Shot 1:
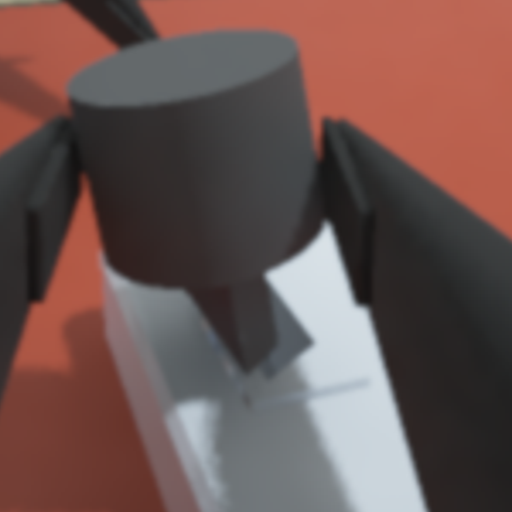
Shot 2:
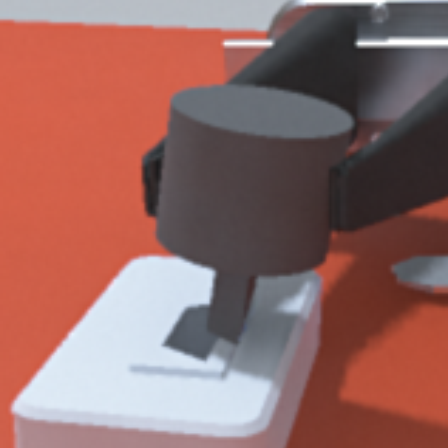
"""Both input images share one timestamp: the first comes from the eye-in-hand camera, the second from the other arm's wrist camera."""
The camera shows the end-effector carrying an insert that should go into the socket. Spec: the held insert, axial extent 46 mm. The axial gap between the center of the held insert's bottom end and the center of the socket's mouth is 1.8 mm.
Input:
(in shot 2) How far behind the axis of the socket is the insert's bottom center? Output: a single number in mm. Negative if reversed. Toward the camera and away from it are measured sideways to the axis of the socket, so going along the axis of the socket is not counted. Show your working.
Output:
Shot 2: bottom at (229, 315), socket at (198, 327)
Shot 1: bottom at (232, 322), socket at (260, 313)
Let g be the gap along the axis, d the offset away from shot 2's camera, and s the offset to the right in shot 2
s ≈ 6.9 mm
In shot 2 it looks 2.6 mm out along the axis: 0.93 g + 0.36 d = 2.6
In shot 1 it looks -1.4 mm out along the axis: 0.87 g - 0.43 d - 0.25 s = -1.4
Solving: g = 1.7 mm, d = 2.7 mm
Final answer: 2.7
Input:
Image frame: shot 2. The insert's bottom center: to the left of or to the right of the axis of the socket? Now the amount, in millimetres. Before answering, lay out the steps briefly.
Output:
Bottom at (229, 315), socket at (198, 327)
Gap along the axis ≈ 1.8 mm
Pushed straight in, it lands at (229, 322)
Its miss has a component of 31.2 px to the right
Scale that way ≈ 4.53 px/mm
Offset = 31.2 / 4.53 = 6.9 mm
Final answer: right, 6.9 mm
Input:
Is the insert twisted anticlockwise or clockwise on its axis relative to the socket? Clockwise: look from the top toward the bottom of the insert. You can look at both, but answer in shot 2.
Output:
anticlockwise
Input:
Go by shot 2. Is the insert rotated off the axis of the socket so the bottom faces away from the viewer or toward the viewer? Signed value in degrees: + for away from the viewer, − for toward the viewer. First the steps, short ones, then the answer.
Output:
If it were straight, the insert would be seen about 69° from end-on
It's seen about 66° from end-on
Its top leans 69 - 66 = 3° toward the viewer, so its bottom points away from the viewer
Final answer: 3
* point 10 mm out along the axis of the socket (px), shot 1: (258, 260)
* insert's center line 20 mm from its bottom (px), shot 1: (211, 213)
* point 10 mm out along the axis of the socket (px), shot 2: (198, 284)
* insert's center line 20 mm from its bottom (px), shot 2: (243, 230)
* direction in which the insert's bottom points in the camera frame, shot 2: [-0.10, 0.86, 0.50]
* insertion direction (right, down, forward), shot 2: [0.02, 0.90, 0.44]
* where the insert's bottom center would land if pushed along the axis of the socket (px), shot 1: (233, 332)
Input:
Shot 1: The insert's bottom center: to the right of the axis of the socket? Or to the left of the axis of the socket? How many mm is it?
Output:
left, 4.7 mm
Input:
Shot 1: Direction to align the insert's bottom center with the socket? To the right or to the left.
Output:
right
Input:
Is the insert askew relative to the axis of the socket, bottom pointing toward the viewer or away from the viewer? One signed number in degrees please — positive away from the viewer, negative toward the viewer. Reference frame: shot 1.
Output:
1
